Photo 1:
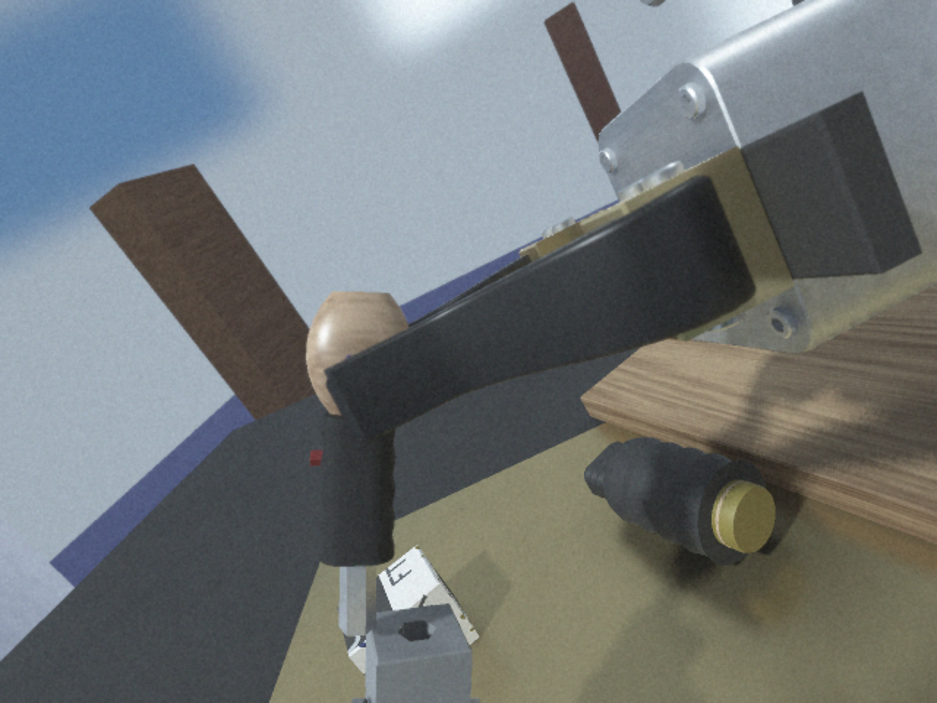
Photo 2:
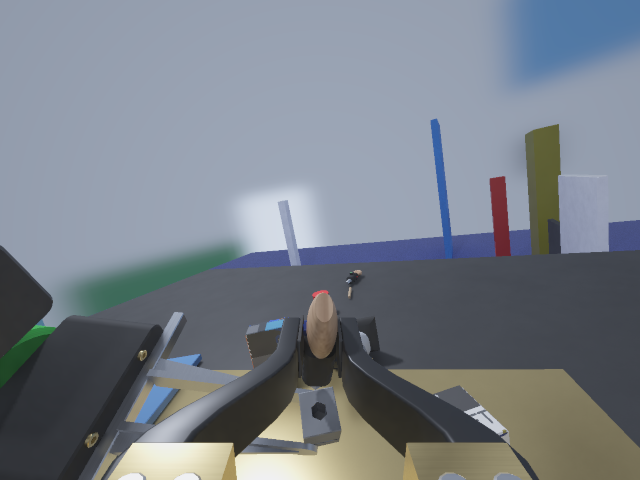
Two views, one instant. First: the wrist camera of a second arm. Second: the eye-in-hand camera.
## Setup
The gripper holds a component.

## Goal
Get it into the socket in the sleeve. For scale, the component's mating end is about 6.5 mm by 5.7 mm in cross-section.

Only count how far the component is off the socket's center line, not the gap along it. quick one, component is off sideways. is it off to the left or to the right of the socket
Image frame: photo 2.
to the left
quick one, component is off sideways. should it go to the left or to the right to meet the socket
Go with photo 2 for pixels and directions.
to the right
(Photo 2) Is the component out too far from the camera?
Yes
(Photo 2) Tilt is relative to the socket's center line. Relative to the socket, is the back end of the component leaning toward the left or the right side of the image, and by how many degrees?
Toward the right side, 3 degrees
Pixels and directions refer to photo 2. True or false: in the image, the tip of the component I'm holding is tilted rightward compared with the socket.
False
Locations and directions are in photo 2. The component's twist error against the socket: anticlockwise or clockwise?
The twist error is clockwise.
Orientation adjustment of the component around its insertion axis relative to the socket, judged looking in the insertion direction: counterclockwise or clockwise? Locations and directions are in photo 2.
counterclockwise
